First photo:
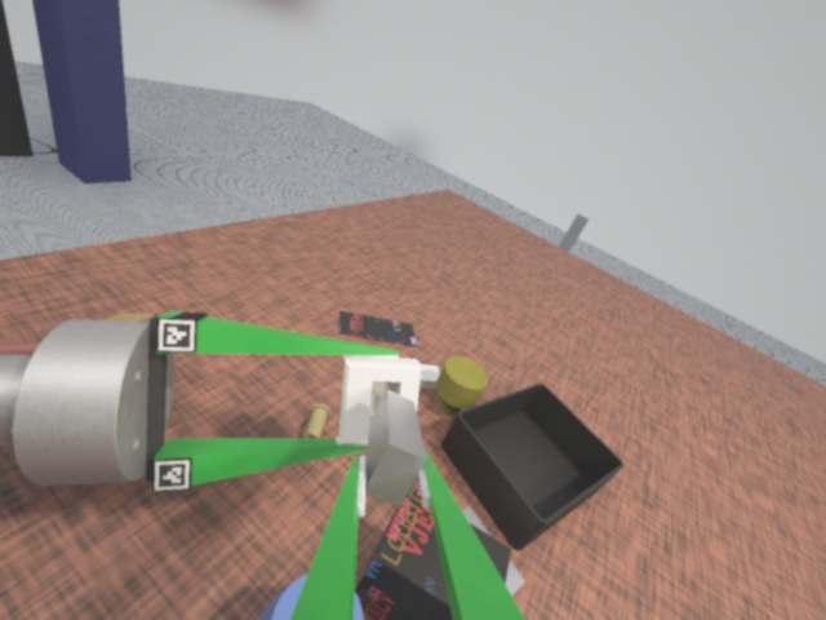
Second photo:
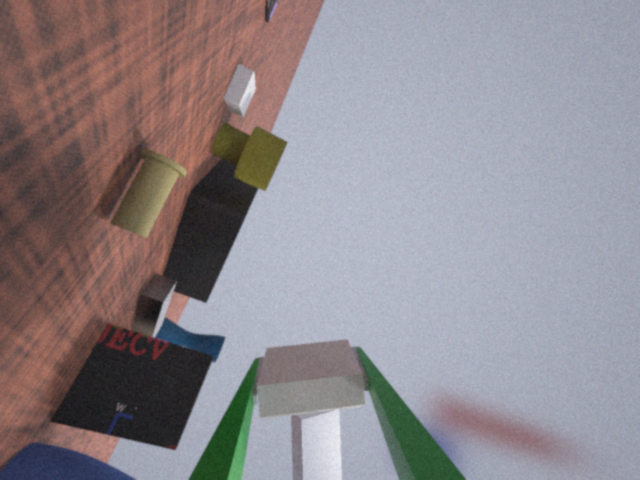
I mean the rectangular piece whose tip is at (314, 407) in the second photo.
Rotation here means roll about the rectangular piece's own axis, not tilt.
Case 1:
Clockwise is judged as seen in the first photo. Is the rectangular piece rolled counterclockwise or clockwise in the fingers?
Clockwise
